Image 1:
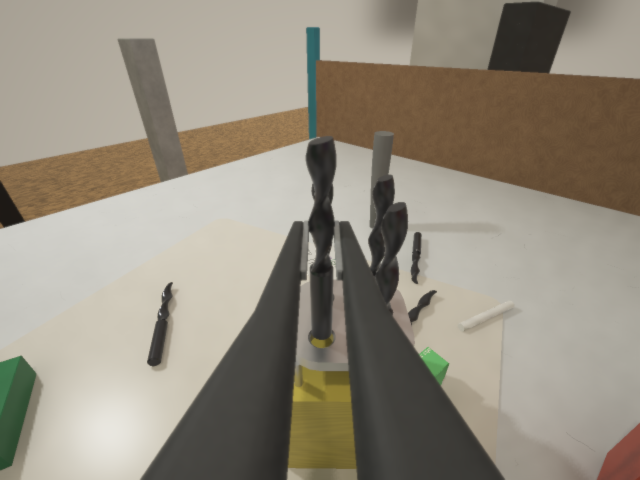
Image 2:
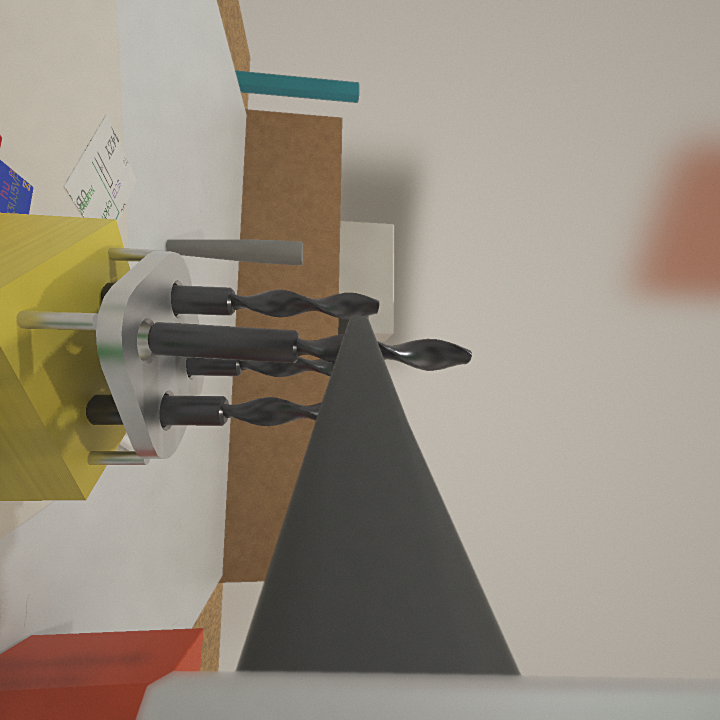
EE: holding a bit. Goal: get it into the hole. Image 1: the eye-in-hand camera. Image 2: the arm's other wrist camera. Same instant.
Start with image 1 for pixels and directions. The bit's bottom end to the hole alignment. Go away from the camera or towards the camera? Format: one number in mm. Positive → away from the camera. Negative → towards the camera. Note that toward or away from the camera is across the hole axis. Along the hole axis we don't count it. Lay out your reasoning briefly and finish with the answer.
Image 1: leading end at [321, 332], hole at [321, 336]
Image 2: leading end at [154, 338], hole at [148, 341]
Let g be the gap along the axis, d the offset away from image 1's camera, and s the offset to the right in image 1
s ≈ 0.0 mm
In image 1 it looks 2.2 mm out along the axis: 0.64 g + 0.77 d = 2.2
In image 2 it looks 1.8 mm out along the axis: 0.92 g + 0.33 d + 0.23 s = 1.8
Solving: g = 1.3 mm, d = 1.8 mm
=> -1.8

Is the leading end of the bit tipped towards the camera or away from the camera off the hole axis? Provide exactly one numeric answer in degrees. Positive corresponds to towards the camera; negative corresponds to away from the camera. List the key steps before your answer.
If it were straight, the bit would be seen about 40° from end-on
It's seen about 37° from end-on
Its rear end leans 40 - 37 = 3° towards the camera, so its leading end points away from the camera
=> -3

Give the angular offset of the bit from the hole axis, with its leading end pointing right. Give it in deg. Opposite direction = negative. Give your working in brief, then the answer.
Leading end at [321, 332]
50 mm back along its center line: [321, 262]
If it were straight, that would be at [321, 258]
The difference has a component of 0.1 px right
At about 2.21 px/mm, that's 0.1 / 2.21 = 0.0 mm
Its rear end leans asin(0.0 / 50) = 0° that way
=> 0
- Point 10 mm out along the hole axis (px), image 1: [321, 324]
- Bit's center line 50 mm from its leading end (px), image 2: [306, 347]
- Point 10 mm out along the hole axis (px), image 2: [179, 342]
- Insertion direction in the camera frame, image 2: [-0.99, -0.02, -0.10]
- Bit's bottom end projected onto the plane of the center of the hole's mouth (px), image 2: [150, 338]
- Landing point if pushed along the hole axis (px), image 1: [321, 334]

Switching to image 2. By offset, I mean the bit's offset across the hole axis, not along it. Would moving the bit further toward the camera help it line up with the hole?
Yes

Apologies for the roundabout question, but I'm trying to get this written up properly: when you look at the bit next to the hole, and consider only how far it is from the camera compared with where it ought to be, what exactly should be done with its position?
Move it closer to the camera

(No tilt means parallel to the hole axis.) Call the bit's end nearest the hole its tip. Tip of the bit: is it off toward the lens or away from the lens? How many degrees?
Away from the lens, 3°
